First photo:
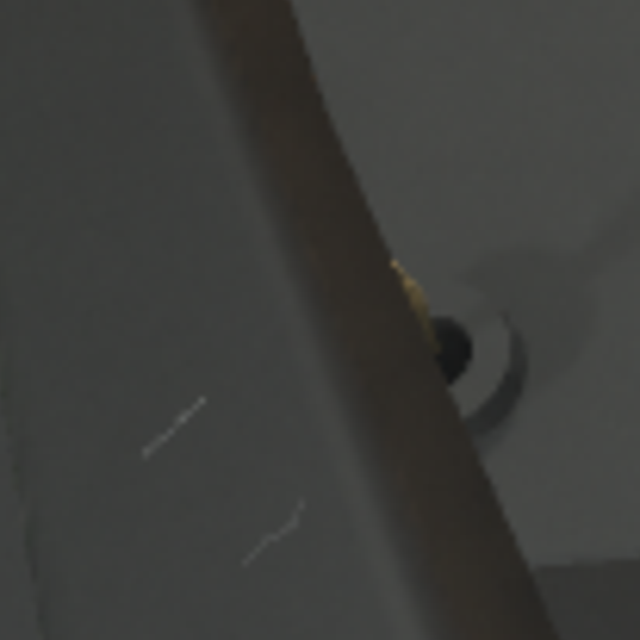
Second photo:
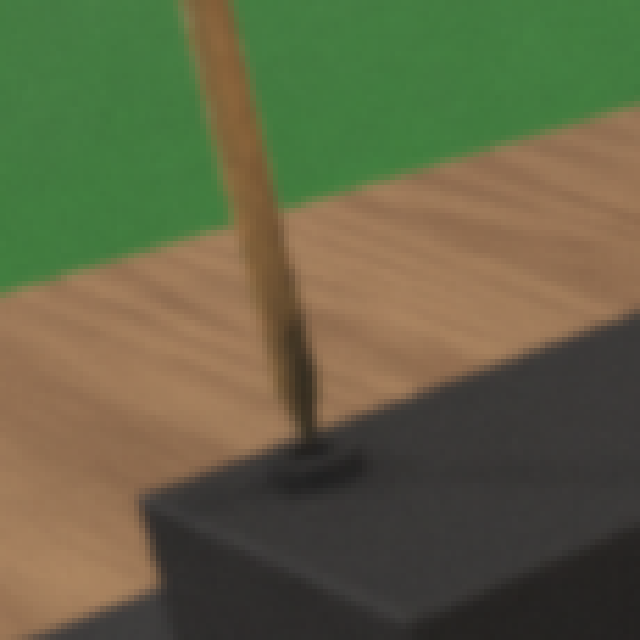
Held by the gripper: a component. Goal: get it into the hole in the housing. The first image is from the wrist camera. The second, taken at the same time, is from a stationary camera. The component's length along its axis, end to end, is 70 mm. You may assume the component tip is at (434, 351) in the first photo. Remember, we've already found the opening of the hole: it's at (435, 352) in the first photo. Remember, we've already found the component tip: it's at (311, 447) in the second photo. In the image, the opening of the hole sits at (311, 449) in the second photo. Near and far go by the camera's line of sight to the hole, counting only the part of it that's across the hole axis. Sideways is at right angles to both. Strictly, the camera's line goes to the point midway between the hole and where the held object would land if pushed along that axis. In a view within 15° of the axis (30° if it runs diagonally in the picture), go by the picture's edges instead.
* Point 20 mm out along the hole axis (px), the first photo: (263, 178)
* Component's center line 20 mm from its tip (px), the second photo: (252, 199)
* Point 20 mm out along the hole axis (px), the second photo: (253, 200)
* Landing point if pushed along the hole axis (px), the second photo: (311, 449)
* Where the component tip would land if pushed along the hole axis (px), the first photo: (435, 352)
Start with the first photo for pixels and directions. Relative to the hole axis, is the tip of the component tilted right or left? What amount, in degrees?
Unclear from this view: somewhere between 6 degrees left and 26 degrees right. A closer look or another angle would help.
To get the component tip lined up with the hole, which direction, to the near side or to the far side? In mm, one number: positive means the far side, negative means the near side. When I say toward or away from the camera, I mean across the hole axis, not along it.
0.0
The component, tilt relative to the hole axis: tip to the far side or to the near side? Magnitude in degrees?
Unclear from this view: somewhere between 16 degrees to the near side and 16 degrees to the far side. A closer look or another angle would help.
